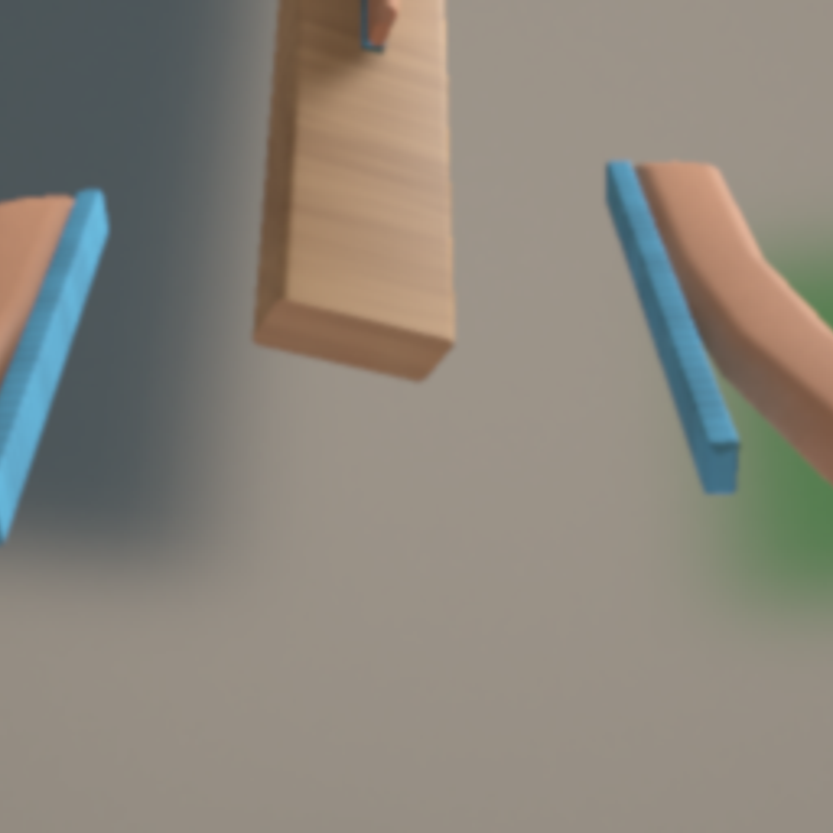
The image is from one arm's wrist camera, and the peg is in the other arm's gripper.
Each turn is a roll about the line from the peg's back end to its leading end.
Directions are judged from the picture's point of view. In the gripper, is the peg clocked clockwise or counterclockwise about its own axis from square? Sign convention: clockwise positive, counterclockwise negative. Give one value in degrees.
5
